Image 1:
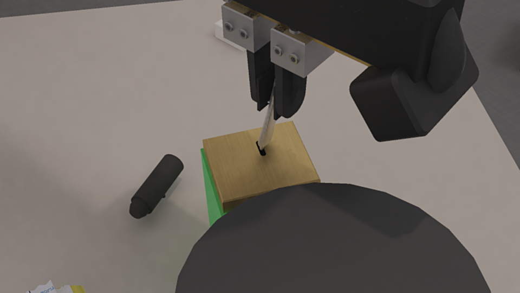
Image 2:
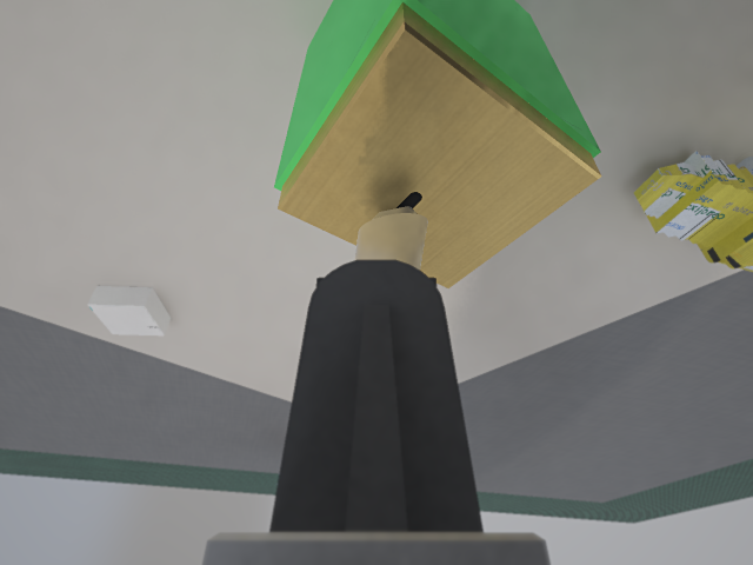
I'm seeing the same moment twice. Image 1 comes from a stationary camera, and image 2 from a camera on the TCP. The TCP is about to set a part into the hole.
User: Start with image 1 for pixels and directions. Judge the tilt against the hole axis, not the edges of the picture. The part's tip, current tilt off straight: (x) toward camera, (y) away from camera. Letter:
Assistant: y

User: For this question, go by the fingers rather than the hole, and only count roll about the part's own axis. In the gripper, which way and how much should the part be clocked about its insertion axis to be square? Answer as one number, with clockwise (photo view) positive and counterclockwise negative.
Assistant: 18.1°

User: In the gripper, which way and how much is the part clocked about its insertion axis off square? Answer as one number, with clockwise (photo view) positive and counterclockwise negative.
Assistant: -18.1°

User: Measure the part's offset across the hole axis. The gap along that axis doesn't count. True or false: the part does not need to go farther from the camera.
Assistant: True

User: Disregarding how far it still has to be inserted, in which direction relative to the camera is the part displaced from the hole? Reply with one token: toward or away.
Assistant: away

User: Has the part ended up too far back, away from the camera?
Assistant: Yes

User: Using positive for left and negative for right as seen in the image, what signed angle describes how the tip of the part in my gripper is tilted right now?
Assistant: 11.7°

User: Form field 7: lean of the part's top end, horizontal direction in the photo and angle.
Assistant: Right, 11.7°

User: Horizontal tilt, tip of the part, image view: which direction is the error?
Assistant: Left

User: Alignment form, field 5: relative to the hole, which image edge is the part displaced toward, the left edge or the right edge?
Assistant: Right edge

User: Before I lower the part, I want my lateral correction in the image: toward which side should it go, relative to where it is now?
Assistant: The left.

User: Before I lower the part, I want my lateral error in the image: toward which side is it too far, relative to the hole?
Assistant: The right.

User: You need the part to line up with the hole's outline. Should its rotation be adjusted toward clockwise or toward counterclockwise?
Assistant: It should be adjusted toward counterclockwise.

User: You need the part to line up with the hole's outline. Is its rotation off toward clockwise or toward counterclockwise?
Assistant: It's off toward clockwise.

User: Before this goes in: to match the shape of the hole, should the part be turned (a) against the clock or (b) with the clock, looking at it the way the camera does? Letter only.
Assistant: a
